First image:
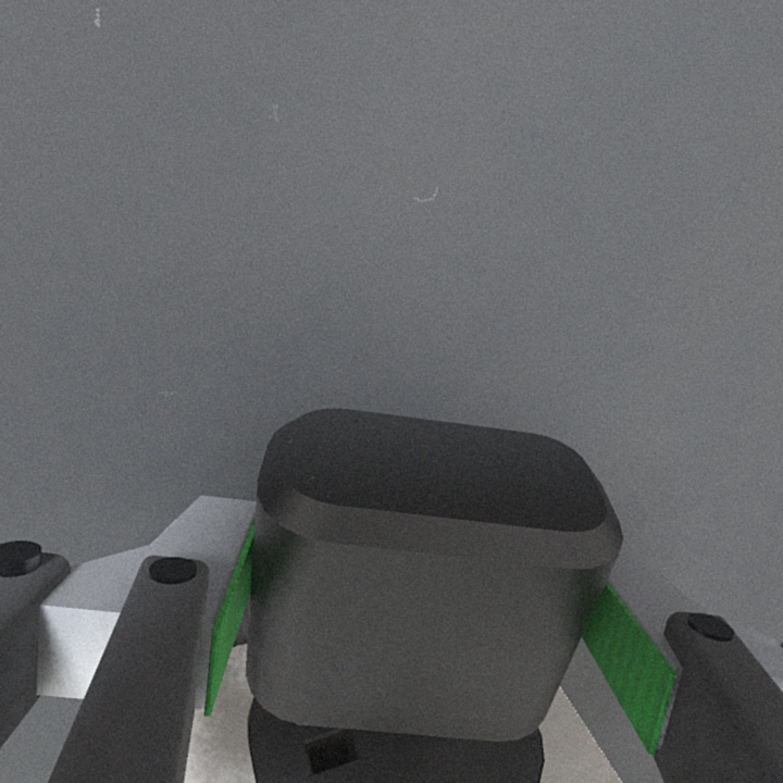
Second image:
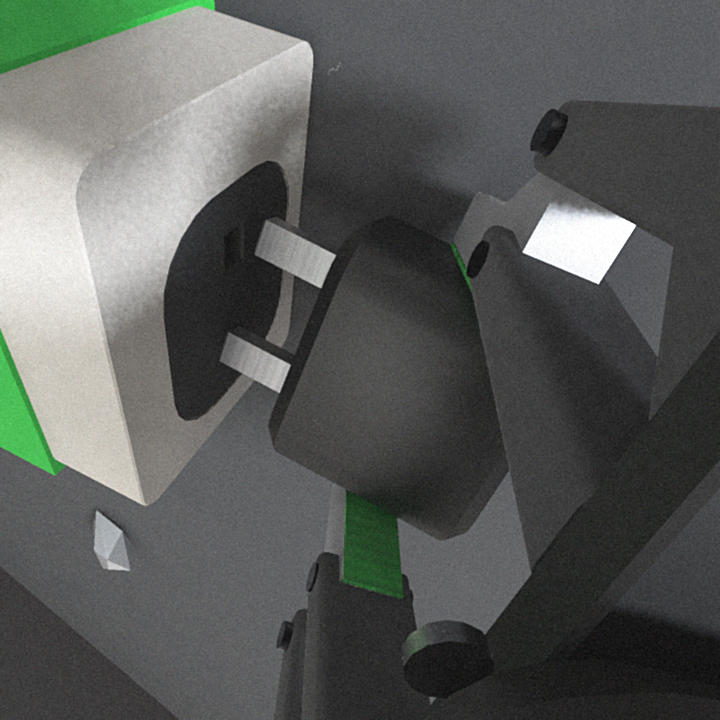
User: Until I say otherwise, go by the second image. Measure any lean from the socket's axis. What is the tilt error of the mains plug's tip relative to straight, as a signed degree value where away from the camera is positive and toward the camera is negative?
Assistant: -5°

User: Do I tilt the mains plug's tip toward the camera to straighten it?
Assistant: No.

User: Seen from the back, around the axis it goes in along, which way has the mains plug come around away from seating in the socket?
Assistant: Clockwise

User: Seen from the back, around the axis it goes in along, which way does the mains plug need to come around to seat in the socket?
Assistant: Counterclockwise

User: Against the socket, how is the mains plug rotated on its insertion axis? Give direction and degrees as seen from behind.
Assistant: Clockwise 21°

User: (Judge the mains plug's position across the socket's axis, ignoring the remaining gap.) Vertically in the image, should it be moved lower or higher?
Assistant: Lower

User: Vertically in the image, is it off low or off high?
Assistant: High

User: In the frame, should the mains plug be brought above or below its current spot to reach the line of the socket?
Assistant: Below

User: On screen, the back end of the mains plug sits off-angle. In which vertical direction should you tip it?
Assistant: Up

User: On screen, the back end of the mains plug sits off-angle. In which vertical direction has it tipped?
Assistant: Down

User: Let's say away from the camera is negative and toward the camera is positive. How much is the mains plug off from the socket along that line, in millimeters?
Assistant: +1.0 mm

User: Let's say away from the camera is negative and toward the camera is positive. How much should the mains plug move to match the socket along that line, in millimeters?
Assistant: -1.0 mm

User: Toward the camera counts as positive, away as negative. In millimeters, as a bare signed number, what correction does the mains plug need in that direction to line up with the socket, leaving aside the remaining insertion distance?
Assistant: -1.0
